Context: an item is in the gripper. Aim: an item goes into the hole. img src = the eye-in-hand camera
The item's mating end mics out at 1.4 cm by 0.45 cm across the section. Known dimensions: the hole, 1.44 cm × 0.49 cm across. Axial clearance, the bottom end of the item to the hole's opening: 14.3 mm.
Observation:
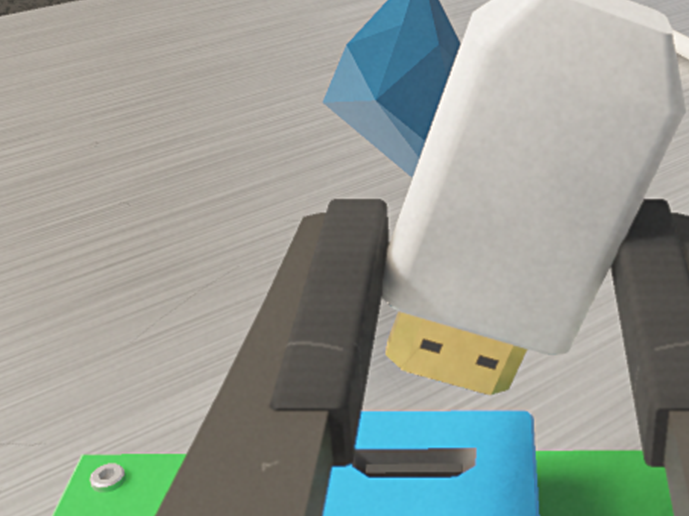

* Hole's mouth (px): [413, 462]
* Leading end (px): [447, 371]
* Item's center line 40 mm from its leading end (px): [588, 38]
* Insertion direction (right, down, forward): [0.00, 0.87, 0.50]
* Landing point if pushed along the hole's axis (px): [450, 470]
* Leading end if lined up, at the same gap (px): [408, 364]
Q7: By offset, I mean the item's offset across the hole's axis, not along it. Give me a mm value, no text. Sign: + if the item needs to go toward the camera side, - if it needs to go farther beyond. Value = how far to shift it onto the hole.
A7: -1.7
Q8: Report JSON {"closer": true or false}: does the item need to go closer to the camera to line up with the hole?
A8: {"closer": false}
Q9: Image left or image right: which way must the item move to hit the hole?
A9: Image left
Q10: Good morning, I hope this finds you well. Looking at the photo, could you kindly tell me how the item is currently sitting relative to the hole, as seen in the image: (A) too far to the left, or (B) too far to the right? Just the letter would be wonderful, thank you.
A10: B
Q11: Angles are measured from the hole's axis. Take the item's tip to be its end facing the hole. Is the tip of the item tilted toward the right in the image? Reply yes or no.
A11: no
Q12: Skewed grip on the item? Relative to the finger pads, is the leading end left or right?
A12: Left
